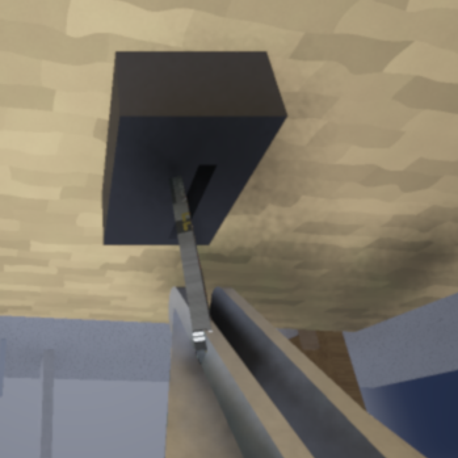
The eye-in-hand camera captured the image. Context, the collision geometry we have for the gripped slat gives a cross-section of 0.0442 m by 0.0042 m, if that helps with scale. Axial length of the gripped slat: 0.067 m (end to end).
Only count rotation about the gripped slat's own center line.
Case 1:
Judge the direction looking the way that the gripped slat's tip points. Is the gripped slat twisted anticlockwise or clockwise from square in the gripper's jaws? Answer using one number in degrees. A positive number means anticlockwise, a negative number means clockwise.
21
